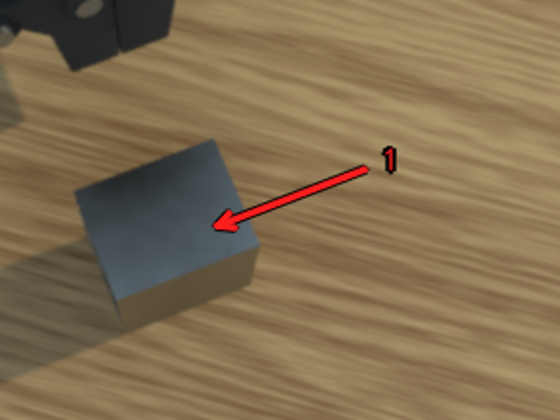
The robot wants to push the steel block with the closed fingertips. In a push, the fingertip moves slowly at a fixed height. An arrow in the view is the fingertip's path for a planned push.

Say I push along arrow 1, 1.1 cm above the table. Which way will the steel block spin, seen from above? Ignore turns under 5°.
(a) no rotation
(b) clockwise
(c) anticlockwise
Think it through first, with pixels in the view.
The push goes from [364, 169] to [217, 225].
In the view, it goes mostly left.
The center of mass is at [167, 241].
The push's line passes through the center of mass.
Pushing left, through the center of mass, slides it with almost no turn.
Answer: a
